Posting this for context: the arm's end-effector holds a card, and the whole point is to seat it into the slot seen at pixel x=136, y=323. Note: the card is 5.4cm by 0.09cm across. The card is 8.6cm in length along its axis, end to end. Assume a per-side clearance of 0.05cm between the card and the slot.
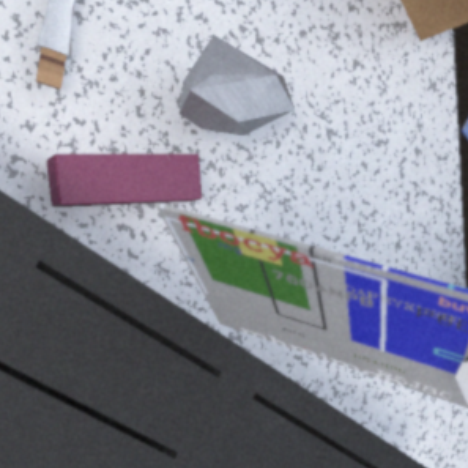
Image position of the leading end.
(193, 273)

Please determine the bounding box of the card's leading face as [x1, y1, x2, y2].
[157, 206, 219, 321]

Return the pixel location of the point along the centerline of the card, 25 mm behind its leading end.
(296, 305)

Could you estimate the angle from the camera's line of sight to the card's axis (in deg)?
65

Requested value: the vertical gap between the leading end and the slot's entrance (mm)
17.5

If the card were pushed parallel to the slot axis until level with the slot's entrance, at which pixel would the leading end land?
(163, 272)

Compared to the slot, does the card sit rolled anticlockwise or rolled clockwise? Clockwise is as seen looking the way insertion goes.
Clockwise

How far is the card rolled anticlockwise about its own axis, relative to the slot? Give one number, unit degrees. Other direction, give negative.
-4

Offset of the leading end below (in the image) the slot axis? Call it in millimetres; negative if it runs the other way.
-13.5

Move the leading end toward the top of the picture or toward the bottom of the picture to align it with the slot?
Down

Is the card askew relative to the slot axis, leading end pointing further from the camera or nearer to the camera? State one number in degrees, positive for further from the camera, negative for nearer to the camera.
-40

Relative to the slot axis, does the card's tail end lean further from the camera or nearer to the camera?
Further

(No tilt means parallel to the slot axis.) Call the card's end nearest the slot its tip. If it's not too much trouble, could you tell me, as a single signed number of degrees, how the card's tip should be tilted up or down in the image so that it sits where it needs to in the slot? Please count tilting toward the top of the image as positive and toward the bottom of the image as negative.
-10°

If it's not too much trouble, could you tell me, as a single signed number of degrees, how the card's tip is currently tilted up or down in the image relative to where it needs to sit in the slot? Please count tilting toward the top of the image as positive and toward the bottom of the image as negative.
+10°

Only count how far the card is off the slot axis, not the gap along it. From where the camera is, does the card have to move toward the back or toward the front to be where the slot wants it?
front

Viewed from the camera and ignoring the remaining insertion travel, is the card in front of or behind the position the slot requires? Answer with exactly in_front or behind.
behind

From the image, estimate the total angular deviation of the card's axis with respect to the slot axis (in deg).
41
